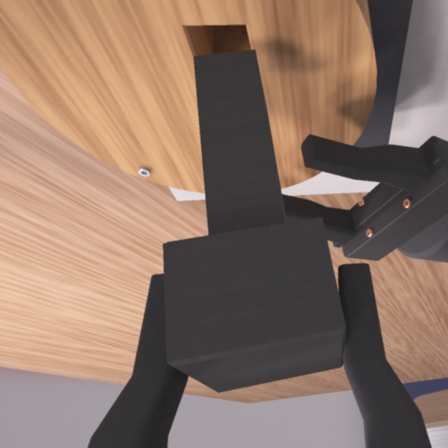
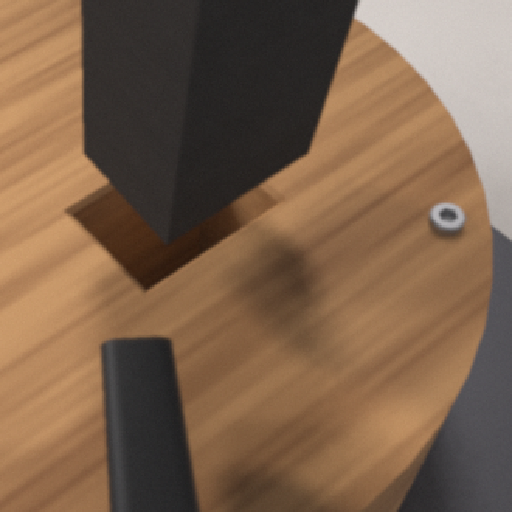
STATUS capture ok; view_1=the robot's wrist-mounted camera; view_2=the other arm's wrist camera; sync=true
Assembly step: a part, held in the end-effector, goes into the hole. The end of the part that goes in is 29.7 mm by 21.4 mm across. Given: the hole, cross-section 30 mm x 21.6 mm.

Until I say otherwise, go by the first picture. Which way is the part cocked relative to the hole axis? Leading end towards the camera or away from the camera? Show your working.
Leading end at [234, 88]
50 mm back along its center line: [248, 195]
If it were straight, that would be at [228, 198]
The difference has a component of 3.7 px towards the camera
At about 1.72 px/mm, that's 3.7 / 1.72 = 2.2 mm
Its rear end leans asin(2.2 / 50) = 3° that way, so its leading end points away from the camera
Answer: Away
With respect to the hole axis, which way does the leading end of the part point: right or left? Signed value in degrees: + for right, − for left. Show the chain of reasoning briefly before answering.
Leading end at [234, 88]
50 mm back along its center line: [248, 195]
If it were straight, that would be at [228, 198]
The difference has a component of 19.6 px right
At about 3.12 px/mm, that's 19.6 / 3.12 = 6.3 mm
Its rear end leans asin(6.3 / 50) = 7° that way, so its leading end points left
Answer: -7
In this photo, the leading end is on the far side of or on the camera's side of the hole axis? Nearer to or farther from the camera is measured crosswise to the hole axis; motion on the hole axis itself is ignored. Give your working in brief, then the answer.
The first picture: leading end at [234, 88], hole at [225, 63]
The second picture: leading end at [197, 153], hole at [175, 205]
Let g be the gap along the axis, d the offset away from the first picture's camera, and s the offset to the right in the first picture
s ≈ 3.6 mm
In the first picture it looks 7.9 mm out along the axis: 0.64 g + 0.77 d - 0.01 s = 7.9
In the second picture it looks 8.2 mm out along the axis: 0.65 g - 0.3 d - 0.7 s = 8.2
Solving: g = 15.4 mm, d = -2.5 mm
Answer: Camera's side
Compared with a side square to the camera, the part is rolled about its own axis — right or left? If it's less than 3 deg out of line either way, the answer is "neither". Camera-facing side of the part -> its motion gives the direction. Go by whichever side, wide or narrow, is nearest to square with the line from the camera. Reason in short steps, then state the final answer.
Across its leading end, its midline runs from [205, 91] to [262, 84]
Square to the camera, that would run from [205, 89] to [262, 87]
So it's rolled about 6° left
Answer: Left
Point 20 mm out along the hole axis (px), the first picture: [223, 100]
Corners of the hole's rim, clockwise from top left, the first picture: [185, 27], [245, 26], [259, 93], [209, 94]
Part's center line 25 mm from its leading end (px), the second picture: [215, 37]
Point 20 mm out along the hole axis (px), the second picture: [174, 121]
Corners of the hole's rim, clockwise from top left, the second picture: [70, 211], [200, 131], [279, 199], [146, 288]
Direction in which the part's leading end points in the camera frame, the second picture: [-0.07, 0.42, 0.91]
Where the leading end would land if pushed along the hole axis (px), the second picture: [196, 215]
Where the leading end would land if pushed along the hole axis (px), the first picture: [235, 59]
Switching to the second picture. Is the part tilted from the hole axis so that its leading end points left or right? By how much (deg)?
Left, 5 deg
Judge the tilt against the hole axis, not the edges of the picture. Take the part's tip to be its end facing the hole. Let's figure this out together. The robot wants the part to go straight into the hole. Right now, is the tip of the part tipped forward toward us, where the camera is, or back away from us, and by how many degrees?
Back away from us, 6 degrees.
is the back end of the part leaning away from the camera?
no
